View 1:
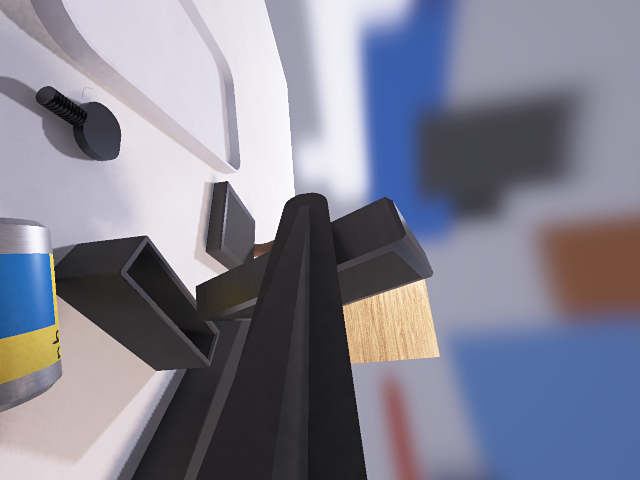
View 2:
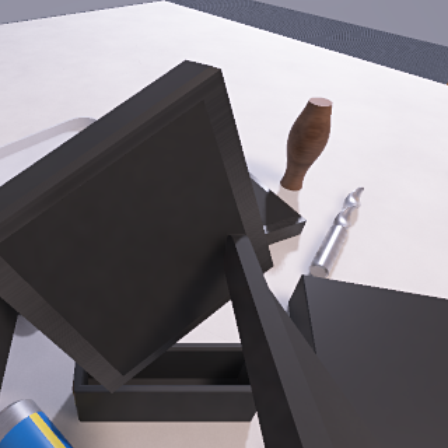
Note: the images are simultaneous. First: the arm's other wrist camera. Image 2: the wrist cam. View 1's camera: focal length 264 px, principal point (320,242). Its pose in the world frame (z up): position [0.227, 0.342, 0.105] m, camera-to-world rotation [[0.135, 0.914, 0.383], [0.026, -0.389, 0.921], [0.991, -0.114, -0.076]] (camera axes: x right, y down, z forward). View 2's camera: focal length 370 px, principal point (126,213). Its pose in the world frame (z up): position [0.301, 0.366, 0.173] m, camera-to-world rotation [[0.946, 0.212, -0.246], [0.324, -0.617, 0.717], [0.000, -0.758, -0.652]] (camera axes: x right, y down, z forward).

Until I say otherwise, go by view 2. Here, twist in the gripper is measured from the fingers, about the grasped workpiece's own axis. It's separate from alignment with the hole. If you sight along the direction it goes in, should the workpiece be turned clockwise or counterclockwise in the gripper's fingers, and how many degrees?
Clockwise, 28 degrees

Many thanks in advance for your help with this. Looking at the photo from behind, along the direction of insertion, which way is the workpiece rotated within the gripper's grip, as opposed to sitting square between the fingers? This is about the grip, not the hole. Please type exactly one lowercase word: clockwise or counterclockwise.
counterclockwise

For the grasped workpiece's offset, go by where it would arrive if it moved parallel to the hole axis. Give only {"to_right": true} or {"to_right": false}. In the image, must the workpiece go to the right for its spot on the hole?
{"to_right": false}

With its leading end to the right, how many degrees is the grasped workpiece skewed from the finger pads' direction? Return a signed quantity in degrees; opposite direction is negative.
24

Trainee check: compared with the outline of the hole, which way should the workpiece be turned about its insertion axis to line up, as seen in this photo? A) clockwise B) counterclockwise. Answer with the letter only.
A

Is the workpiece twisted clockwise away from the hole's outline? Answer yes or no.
No

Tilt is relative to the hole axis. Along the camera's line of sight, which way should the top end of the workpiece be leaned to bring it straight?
Away from the camera

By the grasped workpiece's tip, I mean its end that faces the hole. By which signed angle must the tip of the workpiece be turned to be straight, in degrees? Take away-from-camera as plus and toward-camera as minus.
-8°
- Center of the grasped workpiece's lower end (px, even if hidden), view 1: (257,307)
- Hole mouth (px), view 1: (183,310)
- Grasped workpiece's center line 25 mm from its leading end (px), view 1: (302,290)
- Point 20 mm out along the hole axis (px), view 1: (224,306)
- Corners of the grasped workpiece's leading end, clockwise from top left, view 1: (196,291), (294,301), (297,318), (197,318)
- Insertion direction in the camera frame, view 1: [-0.99, 0.11, 0.08]
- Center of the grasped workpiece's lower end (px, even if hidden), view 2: (185,317)
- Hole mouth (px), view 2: (168,365)
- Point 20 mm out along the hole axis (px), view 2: (172,339)
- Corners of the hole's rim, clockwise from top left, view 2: (84,349), (249,349), (258,383), (81,383)
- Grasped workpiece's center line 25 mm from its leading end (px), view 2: (160,275)
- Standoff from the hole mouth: 34.4 mm
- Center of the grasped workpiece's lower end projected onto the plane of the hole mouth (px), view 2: (176,366)
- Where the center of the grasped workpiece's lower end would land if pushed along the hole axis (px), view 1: (186,314)

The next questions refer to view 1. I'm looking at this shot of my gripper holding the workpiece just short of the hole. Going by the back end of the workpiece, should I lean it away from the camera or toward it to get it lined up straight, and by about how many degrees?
Away from the camera, 21°

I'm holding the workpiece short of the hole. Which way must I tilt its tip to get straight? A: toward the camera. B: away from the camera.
A
